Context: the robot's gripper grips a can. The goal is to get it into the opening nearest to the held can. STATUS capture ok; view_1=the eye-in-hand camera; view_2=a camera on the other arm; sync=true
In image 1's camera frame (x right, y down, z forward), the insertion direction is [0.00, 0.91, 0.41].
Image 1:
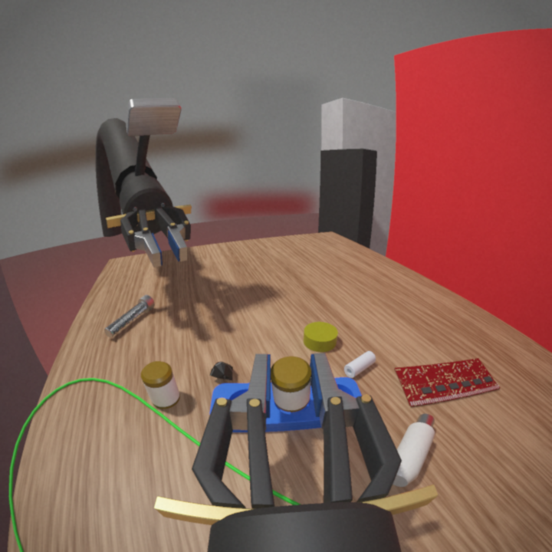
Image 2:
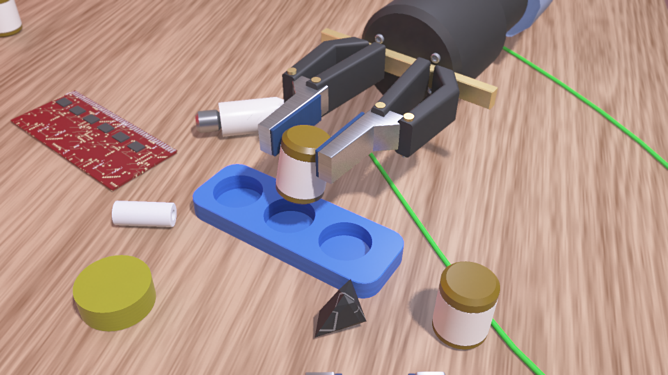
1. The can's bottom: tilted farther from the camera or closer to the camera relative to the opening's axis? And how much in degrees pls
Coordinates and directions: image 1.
farther, 9°
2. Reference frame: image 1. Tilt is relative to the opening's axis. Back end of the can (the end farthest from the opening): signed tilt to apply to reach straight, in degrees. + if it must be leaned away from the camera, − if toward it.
9°
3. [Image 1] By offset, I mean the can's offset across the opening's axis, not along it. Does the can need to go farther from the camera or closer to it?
Farther from the camera, by 7 mm.
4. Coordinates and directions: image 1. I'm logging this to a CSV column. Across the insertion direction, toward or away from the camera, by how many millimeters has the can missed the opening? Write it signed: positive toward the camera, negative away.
7
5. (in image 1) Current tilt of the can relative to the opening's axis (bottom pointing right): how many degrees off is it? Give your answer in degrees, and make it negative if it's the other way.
+3
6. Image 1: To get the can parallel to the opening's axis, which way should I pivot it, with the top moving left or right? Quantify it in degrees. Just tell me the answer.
right, 3°
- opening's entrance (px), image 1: [292, 400]
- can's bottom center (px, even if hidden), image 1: [291, 398]
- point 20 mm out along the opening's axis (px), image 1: [293, 380]
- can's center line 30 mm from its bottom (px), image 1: [290, 370]
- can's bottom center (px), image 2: [299, 191]
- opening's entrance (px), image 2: [289, 214]
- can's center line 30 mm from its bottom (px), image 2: [308, 138]
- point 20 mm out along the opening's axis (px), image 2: [288, 182]
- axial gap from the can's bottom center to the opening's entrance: 10 mm
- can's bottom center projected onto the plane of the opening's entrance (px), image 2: [299, 208]
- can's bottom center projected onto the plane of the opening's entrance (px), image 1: [291, 407]
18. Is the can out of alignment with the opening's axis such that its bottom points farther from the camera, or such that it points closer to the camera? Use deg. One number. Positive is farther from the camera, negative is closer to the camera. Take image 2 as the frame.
-4
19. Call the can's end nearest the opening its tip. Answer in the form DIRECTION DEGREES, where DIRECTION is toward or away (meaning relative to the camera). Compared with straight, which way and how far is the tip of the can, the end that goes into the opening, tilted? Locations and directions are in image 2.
toward 4
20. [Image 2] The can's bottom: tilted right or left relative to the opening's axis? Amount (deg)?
left, 8°
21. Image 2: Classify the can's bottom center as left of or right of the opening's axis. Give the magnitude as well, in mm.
right, 5 mm
